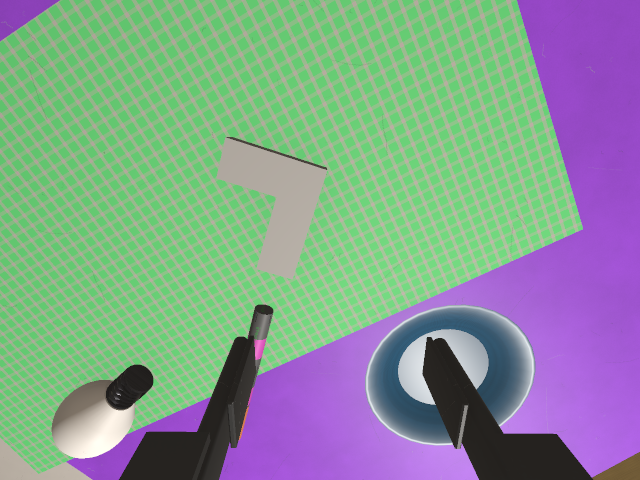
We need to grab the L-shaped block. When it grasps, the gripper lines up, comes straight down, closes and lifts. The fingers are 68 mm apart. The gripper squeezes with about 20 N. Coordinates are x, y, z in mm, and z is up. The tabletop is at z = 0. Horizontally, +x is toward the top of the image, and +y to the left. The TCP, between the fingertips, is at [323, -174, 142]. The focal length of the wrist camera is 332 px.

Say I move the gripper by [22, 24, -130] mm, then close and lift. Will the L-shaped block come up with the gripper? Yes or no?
Yes
